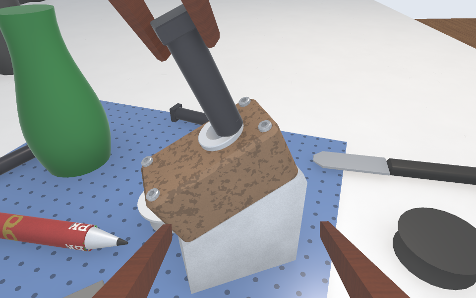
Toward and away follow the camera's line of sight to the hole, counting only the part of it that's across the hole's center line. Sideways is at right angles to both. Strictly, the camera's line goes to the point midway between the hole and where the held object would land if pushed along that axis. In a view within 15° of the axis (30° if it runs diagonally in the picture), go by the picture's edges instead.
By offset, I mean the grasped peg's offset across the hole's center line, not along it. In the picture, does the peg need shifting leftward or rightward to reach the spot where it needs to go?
It needs shifting leftward.
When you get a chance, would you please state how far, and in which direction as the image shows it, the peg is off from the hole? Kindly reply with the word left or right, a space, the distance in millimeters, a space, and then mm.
right 4.6 mm
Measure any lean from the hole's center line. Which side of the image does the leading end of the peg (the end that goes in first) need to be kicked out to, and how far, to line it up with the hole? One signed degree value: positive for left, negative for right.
-3°
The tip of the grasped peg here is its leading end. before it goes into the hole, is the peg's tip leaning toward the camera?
yes
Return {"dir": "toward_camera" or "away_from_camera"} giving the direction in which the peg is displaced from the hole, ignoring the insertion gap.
{"dir": "toward_camera"}
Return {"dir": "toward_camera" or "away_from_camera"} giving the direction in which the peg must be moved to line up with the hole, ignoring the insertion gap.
{"dir": "away_from_camera"}
